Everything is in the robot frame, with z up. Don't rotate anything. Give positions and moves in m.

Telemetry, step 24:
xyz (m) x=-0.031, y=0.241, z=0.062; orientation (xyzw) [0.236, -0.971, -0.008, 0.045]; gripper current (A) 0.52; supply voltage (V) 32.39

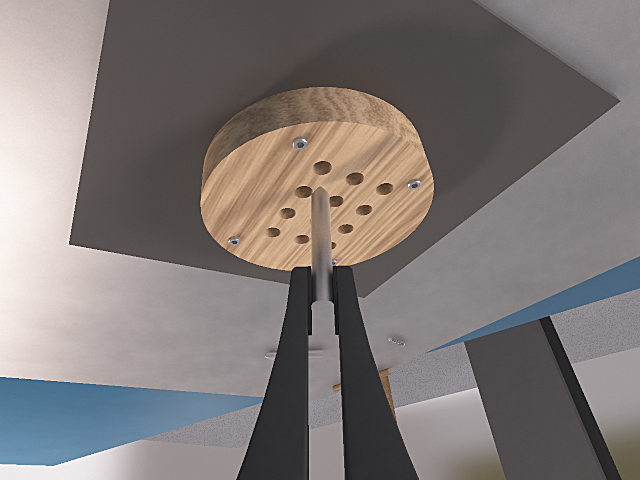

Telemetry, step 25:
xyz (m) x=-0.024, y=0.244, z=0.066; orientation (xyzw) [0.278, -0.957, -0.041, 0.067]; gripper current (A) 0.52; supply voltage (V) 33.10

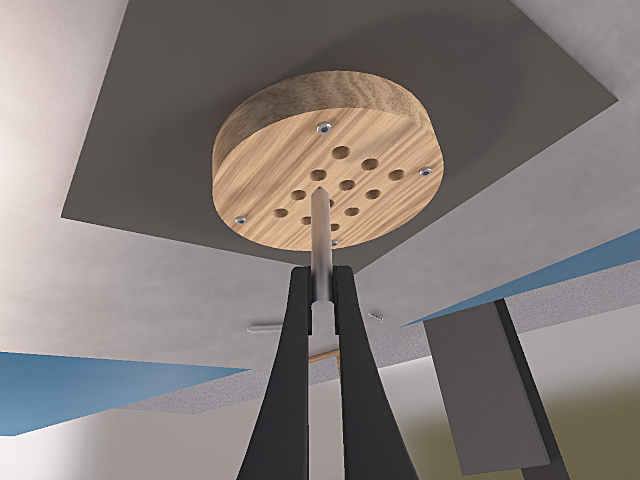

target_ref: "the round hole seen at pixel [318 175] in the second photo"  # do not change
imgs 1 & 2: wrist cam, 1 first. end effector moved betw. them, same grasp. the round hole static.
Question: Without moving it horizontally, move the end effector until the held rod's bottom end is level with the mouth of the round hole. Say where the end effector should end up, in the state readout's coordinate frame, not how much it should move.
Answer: x=-0.024, y=0.244, z=0.060
